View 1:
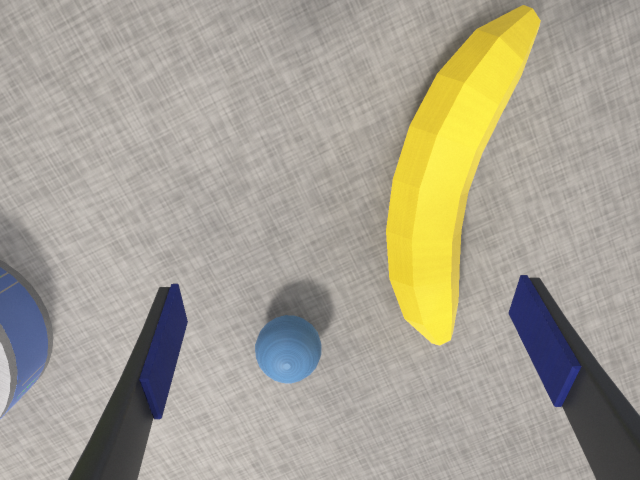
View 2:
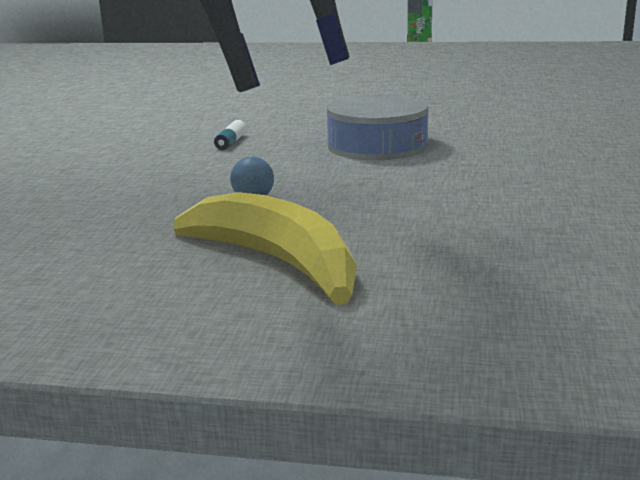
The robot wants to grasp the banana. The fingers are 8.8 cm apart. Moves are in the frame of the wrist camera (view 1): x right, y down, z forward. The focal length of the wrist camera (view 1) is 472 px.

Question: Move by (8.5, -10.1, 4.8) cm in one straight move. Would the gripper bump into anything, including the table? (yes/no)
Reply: no
